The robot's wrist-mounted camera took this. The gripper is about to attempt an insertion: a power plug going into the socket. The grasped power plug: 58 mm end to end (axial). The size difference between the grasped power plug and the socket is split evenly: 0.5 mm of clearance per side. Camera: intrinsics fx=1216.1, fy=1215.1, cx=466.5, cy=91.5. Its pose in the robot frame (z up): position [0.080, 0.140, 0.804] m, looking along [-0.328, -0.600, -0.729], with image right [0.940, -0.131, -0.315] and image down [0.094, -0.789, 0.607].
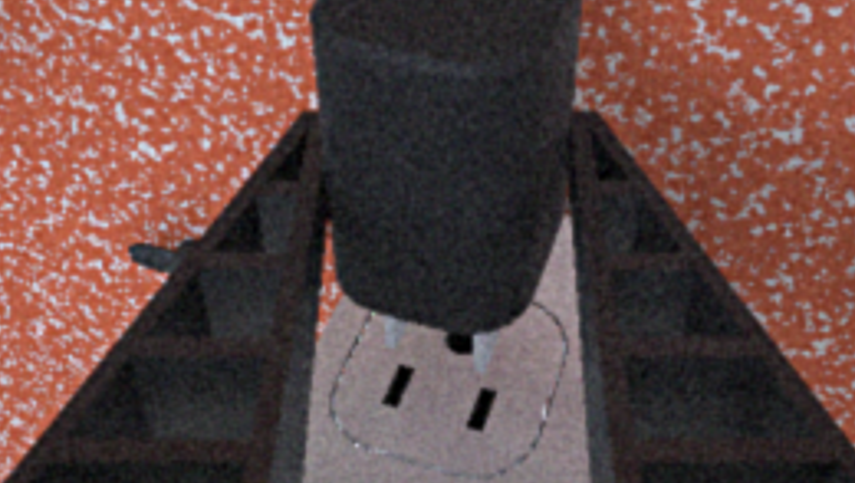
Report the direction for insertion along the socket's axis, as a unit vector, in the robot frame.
[-0.14, -0.99, 0.00]
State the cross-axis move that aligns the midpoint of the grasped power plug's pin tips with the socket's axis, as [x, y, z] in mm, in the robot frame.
[-0.4, 0.1, 0.2]
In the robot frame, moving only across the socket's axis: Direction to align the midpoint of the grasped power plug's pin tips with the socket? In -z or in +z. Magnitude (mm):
0 mm
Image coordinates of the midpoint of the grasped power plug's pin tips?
(454, 316)
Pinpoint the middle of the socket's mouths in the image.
(451, 369)
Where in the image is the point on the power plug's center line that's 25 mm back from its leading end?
(453, 188)
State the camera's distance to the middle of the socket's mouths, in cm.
18.3 cm
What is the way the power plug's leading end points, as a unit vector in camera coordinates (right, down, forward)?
[0.00, 0.77, 0.64]
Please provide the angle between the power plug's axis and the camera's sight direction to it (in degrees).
40
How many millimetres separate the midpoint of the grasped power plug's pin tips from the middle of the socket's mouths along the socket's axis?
12 mm
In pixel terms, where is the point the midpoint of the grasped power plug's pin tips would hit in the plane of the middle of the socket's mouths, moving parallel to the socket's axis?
(454, 369)
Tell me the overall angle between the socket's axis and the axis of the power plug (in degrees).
0
